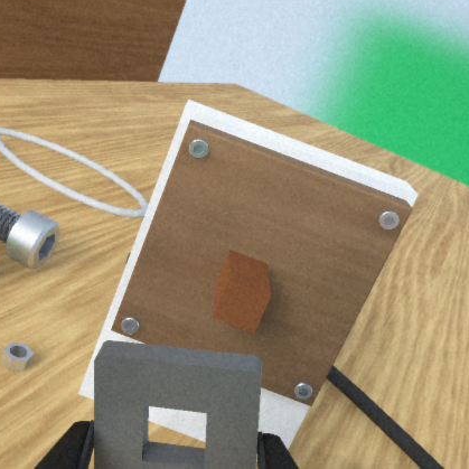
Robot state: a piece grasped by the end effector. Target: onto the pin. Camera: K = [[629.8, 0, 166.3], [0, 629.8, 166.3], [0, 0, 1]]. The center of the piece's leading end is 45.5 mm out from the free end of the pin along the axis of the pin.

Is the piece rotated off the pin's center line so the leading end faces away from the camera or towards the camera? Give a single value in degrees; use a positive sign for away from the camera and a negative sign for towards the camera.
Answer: 3

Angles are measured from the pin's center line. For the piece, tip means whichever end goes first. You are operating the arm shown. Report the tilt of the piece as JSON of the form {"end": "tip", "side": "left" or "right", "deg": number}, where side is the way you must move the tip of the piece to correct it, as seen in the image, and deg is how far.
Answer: {"end": "tip", "side": "left", "deg": 3}

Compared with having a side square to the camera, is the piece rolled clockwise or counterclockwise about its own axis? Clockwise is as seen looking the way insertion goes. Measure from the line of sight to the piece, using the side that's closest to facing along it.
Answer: counterclockwise

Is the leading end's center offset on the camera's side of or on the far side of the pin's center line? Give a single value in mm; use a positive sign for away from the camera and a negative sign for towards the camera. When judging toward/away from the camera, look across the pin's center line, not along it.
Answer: 3.6

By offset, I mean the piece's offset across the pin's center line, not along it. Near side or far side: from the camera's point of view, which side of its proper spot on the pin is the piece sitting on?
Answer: Far side

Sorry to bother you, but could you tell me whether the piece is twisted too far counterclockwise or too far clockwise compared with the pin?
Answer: Counterclockwise

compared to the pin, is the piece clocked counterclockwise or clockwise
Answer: counterclockwise
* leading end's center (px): (178, 418)
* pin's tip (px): (241, 306)
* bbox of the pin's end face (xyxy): [212, 279, 271, 333]
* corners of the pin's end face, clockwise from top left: (228, 279), (271, 295), (254, 333), (212, 317)
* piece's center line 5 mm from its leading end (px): (174, 432)
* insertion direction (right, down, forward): [0.11, -0.27, 0.96]
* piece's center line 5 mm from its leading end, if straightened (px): (176, 434)
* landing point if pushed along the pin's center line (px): (192, 314)
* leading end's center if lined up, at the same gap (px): (242, 410)
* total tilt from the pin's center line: 4°
